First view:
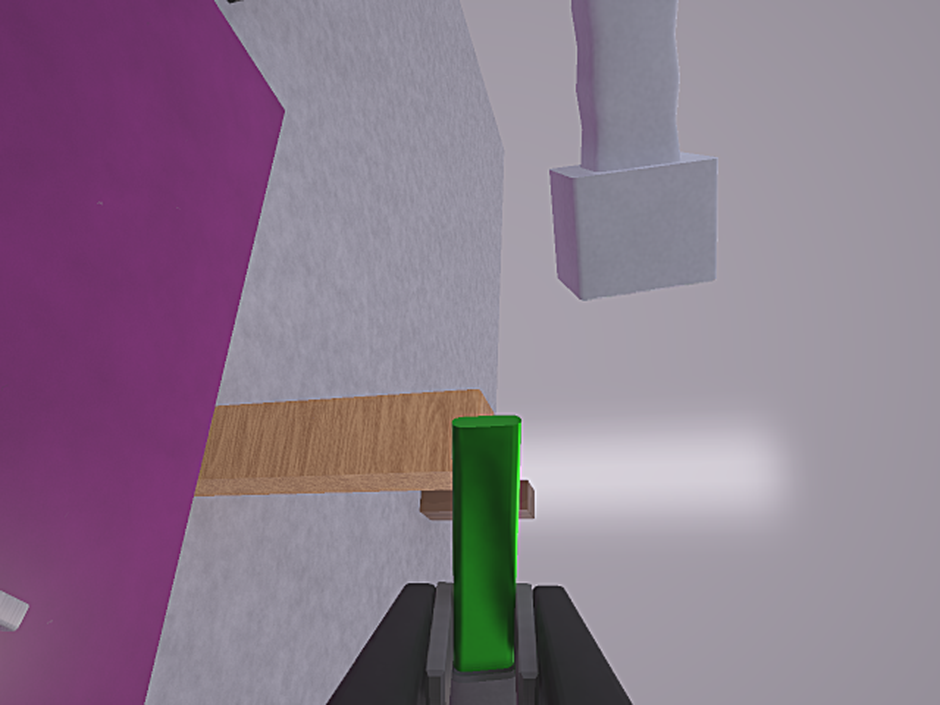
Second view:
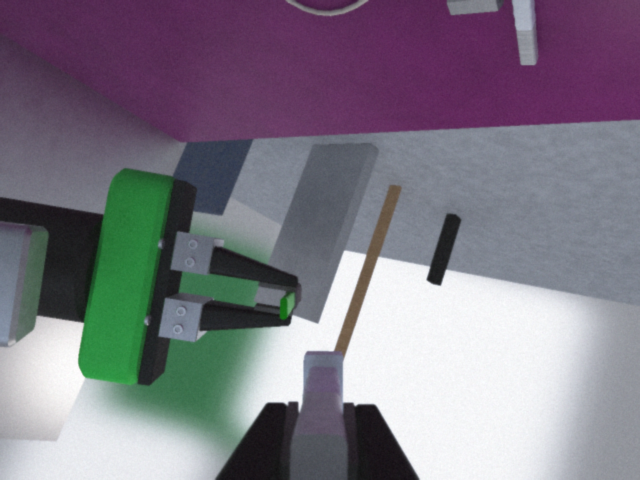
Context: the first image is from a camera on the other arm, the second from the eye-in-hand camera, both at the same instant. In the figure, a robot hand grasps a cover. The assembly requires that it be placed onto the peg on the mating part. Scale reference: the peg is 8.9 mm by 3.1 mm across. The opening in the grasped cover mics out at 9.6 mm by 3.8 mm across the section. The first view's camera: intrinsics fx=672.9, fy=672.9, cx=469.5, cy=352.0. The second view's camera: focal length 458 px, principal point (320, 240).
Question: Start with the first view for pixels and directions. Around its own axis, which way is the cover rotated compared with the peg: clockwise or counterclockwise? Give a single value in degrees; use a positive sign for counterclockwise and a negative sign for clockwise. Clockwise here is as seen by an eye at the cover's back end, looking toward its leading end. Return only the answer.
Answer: 0.0

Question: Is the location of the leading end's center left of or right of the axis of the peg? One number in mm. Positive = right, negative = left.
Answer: 18.5

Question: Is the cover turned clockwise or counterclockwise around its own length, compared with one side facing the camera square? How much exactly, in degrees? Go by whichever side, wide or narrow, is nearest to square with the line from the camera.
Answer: 19.2 deg counterclockwise

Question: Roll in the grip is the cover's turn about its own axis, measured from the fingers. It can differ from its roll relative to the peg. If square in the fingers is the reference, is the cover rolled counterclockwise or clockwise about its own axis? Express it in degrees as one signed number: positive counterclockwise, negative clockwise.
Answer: 0.0

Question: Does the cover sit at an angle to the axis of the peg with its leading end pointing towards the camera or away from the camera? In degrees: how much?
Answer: 1.8 deg away

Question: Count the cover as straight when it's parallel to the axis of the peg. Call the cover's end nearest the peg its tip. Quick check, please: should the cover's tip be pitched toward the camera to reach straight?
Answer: Yes

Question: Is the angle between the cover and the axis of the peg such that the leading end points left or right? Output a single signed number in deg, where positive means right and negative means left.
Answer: 6.8

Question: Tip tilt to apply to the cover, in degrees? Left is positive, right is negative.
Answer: +6.8°

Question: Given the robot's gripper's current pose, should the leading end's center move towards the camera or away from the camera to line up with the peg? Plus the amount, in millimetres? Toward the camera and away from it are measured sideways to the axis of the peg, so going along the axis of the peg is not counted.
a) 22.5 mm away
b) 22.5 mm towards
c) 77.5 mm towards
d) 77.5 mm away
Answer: b
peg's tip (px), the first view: (486, 420)
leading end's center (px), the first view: (632, 279)
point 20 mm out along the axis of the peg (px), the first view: (489, 264)
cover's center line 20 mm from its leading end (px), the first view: (628, 137)
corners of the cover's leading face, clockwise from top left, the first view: (556, 278), (678, 260), (719, 281), (580, 302)
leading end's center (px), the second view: (323, 377)
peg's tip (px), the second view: (283, 308)
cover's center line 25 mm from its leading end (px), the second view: (322, 388)
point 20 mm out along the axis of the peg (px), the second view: (278, 315)
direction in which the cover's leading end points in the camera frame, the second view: [0.02, 0.15, 0.99]
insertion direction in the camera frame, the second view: [0.02, 0.02, 1.00]
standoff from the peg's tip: 13.5 mm
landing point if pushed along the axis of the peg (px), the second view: (323, 368)
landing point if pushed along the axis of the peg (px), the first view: (625, 366)

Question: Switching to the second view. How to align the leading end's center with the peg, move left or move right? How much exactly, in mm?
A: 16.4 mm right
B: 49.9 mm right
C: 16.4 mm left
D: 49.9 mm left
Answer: C

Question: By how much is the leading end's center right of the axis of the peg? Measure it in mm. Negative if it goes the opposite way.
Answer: 16.4
